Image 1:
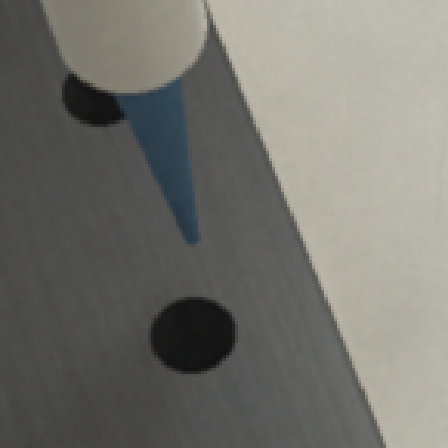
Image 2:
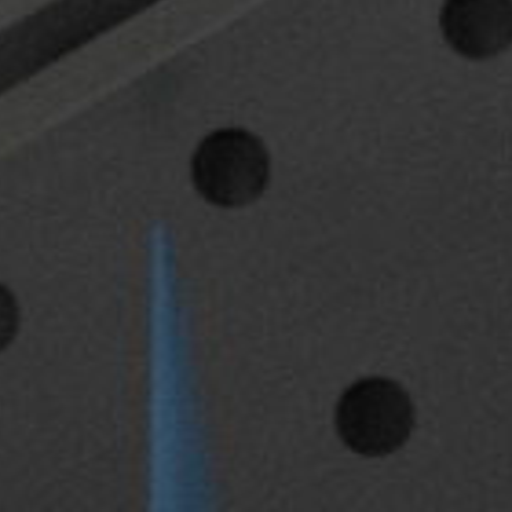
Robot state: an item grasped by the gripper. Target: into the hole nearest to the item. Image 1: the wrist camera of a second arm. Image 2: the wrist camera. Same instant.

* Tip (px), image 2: (162, 231)
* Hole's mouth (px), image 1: (193, 334)

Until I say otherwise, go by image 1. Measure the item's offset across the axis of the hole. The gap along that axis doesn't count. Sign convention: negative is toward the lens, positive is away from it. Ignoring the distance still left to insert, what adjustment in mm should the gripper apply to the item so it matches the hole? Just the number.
-7

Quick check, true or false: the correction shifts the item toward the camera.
True
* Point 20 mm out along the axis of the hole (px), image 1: (164, 230)

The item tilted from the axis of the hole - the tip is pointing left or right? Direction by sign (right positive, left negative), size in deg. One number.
1
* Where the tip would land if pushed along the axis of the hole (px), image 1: (199, 268)
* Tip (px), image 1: (192, 238)
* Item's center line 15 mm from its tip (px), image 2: (174, 401)
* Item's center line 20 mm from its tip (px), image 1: (160, 128)

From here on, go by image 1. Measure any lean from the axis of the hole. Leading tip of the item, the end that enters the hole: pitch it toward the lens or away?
Toward the lens

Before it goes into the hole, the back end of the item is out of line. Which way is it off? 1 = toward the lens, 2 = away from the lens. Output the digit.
1
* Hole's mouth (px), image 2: (230, 167)
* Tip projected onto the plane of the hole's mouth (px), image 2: (160, 177)
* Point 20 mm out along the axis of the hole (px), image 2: (253, 377)

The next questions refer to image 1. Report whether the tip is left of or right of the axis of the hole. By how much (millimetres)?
Right, 2 mm
